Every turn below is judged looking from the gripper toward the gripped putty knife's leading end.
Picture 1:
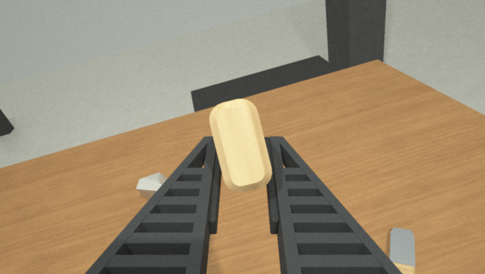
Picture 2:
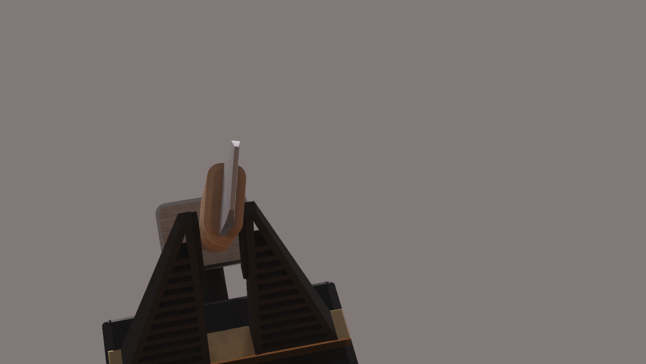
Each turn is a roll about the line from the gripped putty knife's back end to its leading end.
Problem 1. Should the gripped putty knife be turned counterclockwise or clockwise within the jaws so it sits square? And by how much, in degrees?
13.8° clockwise
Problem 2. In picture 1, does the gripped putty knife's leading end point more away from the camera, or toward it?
Away
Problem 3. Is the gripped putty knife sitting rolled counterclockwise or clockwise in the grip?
Counterclockwise
